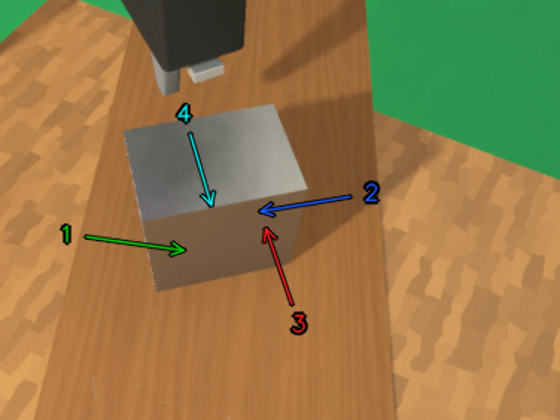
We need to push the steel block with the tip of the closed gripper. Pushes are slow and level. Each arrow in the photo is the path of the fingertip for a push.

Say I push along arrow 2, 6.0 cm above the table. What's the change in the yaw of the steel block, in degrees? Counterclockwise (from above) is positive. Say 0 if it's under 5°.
-14
